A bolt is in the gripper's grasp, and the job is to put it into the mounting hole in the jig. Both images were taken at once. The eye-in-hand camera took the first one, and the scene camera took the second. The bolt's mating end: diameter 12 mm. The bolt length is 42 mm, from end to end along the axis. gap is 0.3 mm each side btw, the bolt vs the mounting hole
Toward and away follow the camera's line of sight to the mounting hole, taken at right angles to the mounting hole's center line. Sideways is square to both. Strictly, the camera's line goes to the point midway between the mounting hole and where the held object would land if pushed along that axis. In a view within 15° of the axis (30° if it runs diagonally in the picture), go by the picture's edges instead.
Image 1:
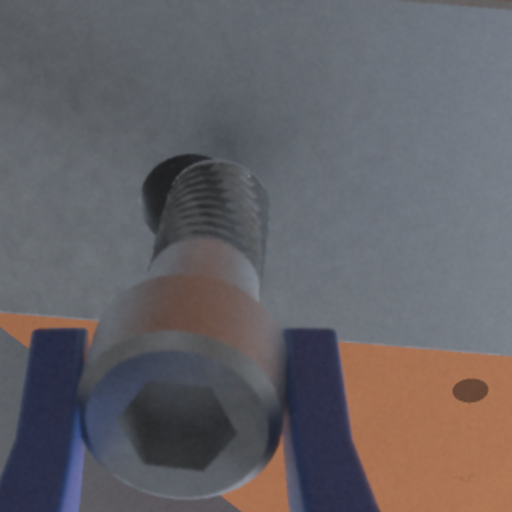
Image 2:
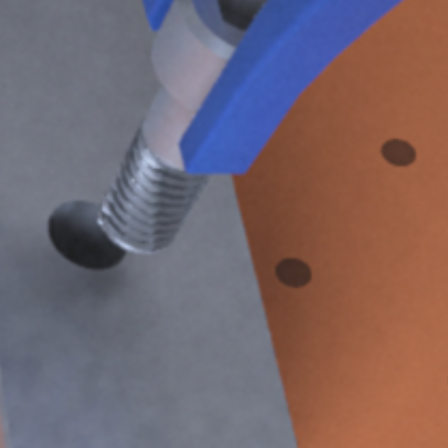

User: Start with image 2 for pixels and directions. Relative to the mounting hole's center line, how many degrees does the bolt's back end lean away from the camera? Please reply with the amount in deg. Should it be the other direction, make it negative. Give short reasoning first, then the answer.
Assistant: If it were straight, the bolt would be seen about 44° from end-on
It's seen about 45° from end-on
Its back end leans 45 - 44 = 1° away from the camera, so its tip points towards the camera
So: 1
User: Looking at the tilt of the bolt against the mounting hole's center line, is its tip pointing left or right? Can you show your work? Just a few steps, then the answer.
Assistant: Tip at [135, 223]
30 mm back along its center line: [216, 75]
If it were straight, that would be at [225, 82]
The difference has a component of 11.0 px left
At about 7.77 px/mm, that's 11.0 / 7.77 = 1.4 mm
Its back end leans asin(1.4 / 30) = 3° that way, so its tip points right
So: right
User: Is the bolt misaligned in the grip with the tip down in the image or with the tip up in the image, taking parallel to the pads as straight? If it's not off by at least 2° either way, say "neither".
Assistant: down
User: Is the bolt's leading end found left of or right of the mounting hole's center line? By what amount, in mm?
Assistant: right, 5.0 mm
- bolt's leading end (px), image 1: [218, 204]
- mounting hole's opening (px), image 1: [192, 203]
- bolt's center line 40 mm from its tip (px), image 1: [178, 415]
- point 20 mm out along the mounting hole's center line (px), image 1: [180, 285]
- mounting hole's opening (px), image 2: [88, 234]
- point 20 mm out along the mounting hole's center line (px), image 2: [140, 148]
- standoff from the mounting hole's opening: 7.7 mm
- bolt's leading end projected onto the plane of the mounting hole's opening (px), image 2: [115, 254]
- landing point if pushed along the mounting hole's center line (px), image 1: [221, 176]
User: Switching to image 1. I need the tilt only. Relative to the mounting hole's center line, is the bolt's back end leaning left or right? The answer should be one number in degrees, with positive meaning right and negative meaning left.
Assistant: -2
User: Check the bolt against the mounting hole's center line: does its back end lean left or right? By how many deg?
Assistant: left, 2°
